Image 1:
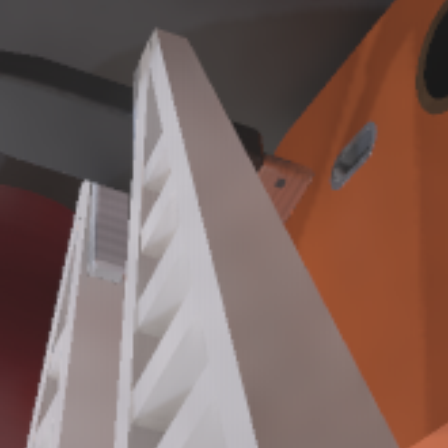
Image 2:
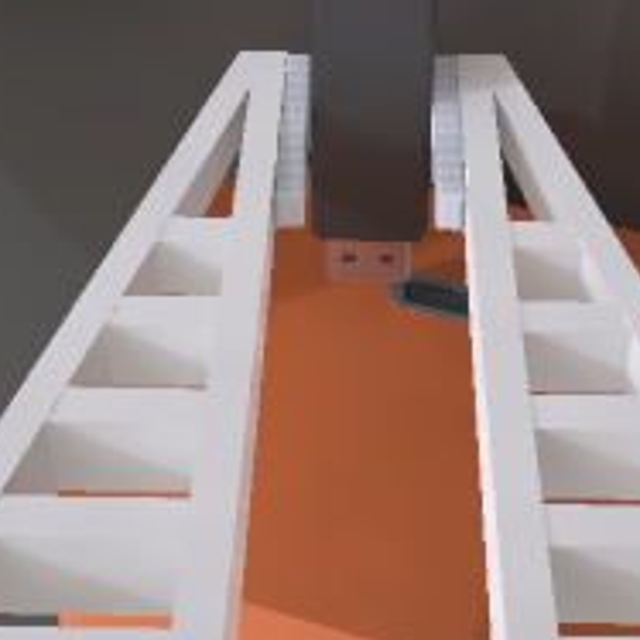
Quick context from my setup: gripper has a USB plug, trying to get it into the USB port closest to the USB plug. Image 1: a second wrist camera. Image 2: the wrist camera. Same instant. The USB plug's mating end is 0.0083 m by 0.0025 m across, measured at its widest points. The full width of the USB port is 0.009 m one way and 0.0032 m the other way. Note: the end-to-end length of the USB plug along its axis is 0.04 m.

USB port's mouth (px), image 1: [353, 156]
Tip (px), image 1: [298, 196]
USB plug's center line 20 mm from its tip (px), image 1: [141, 144]
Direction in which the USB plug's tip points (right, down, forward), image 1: [0.93, 0.32, 0.17]
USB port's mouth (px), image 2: [440, 298]
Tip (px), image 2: [368, 275]
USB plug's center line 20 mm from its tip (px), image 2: [371, 113]
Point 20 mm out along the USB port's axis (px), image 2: [448, 141]
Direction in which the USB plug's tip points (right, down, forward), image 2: [-0.01, 0.86, 0.51]
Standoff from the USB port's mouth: 3.5 mm
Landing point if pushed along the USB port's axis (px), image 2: [367, 301]
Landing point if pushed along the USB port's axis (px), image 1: [325, 205]
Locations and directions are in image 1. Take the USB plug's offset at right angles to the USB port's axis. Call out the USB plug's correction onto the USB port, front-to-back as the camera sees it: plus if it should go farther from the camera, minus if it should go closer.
-3.6 mm
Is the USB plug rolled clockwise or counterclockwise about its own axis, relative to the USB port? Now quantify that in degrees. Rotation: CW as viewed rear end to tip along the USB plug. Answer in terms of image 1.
17° counterclockwise
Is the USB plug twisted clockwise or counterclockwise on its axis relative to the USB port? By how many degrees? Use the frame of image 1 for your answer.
17° counterclockwise
